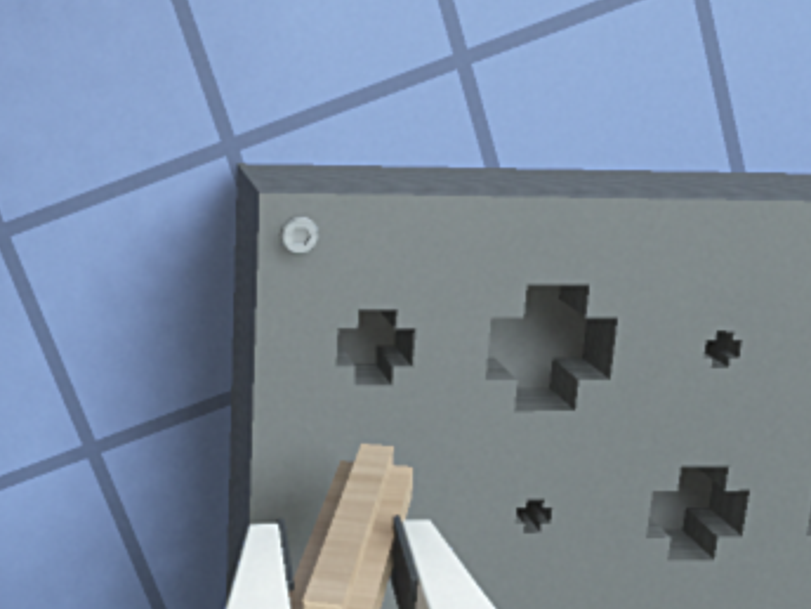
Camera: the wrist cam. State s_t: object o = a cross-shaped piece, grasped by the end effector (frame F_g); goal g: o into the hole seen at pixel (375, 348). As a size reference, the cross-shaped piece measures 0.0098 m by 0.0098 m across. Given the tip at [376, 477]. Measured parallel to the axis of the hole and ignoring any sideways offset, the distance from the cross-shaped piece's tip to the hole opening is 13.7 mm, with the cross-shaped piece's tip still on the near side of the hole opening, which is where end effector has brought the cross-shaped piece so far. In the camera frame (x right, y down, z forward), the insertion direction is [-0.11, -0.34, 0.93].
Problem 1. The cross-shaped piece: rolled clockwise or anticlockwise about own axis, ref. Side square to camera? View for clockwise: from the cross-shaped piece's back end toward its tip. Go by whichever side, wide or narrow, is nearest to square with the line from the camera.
Anticlockwise
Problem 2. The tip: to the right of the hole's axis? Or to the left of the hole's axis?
Left
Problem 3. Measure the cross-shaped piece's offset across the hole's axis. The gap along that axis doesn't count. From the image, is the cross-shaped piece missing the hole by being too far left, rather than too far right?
Yes
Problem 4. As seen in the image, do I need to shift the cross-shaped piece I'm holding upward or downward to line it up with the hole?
upward
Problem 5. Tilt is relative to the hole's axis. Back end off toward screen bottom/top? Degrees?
Toward screen bottom, 6°
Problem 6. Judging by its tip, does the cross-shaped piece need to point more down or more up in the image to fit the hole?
down
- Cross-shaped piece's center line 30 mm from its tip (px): [339, 589]
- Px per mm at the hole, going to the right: 7.0
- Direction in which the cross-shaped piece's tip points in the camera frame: [0.22, -0.44, 0.87]
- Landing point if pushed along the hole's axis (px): [358, 445]
